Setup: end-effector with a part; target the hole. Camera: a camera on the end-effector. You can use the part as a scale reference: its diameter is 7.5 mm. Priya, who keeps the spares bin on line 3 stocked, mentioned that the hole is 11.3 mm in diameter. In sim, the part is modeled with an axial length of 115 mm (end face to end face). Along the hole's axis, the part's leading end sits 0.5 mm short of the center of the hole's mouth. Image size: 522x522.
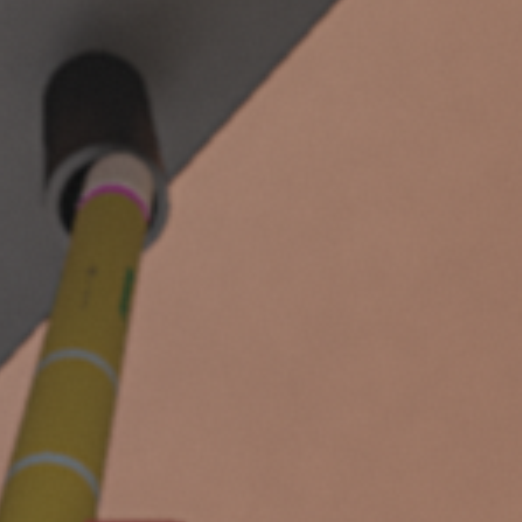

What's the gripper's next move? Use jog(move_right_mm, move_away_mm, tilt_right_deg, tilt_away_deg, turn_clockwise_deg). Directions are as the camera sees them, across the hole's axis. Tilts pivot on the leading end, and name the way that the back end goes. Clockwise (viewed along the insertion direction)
jog(-1.7, 2.5, 6, 1, 0)
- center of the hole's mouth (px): [107, 206]
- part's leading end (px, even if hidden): [120, 184]
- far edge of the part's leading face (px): [123, 207]
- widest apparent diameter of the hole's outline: 100 px
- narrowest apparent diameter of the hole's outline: 95 px
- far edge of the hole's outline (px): [114, 252]
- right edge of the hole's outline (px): [157, 198]
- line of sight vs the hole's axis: 19.0°
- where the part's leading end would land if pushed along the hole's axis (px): [120, 182]
